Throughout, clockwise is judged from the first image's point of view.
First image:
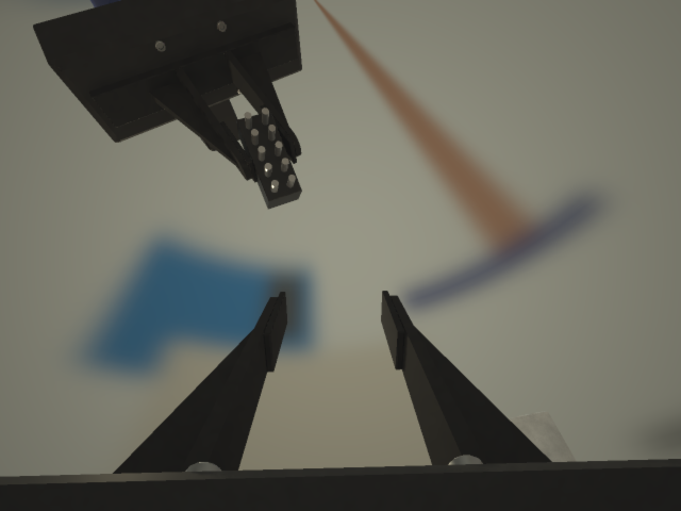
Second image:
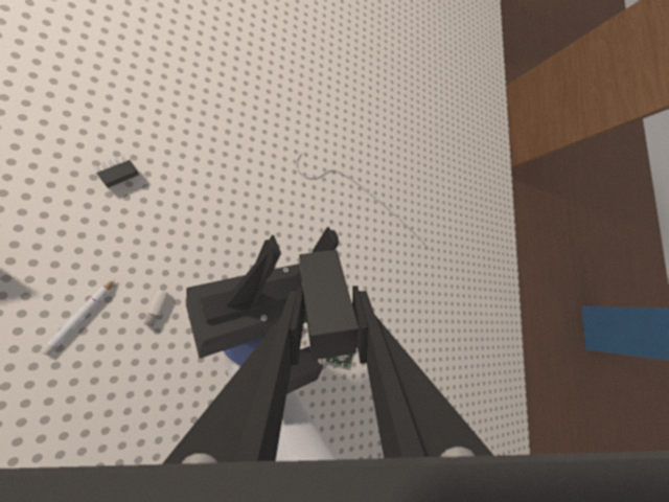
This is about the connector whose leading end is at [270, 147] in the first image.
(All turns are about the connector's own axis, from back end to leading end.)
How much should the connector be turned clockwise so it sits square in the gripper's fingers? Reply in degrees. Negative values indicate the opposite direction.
-8.7
